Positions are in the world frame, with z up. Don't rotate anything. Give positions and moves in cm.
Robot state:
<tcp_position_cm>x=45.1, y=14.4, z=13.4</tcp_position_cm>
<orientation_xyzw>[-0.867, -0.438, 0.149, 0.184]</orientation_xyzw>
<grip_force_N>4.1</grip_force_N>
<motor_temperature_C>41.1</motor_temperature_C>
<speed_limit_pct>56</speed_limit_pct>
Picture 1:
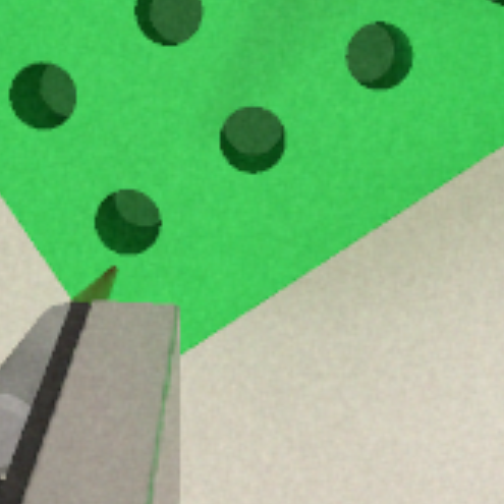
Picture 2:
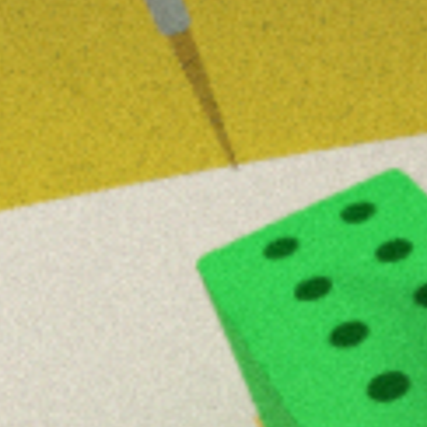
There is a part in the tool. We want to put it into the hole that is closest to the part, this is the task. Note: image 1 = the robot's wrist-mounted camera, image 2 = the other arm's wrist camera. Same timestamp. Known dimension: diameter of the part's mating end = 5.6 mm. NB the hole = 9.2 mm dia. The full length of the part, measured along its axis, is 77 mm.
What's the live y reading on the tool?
14.4
